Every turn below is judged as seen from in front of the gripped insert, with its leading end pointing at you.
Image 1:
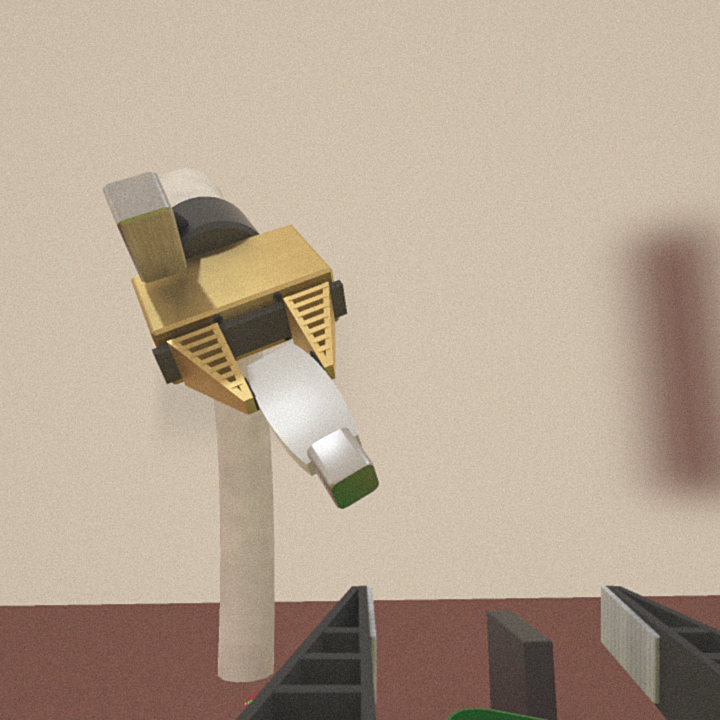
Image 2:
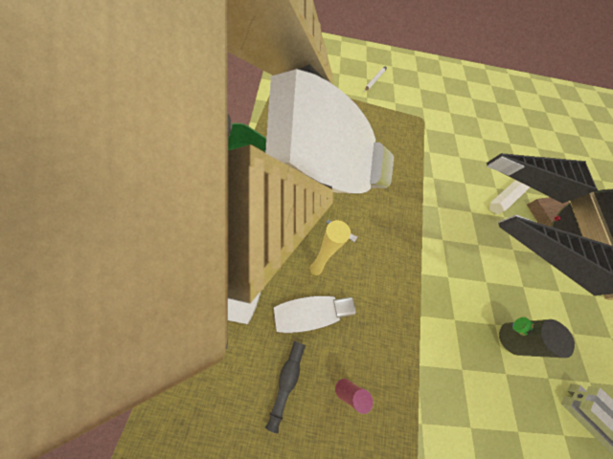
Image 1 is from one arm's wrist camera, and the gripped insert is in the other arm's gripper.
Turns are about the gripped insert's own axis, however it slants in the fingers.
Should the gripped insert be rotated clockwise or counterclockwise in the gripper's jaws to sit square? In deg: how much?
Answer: 7 degrees clockwise

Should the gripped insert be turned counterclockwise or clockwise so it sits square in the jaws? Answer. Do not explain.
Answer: Clockwise
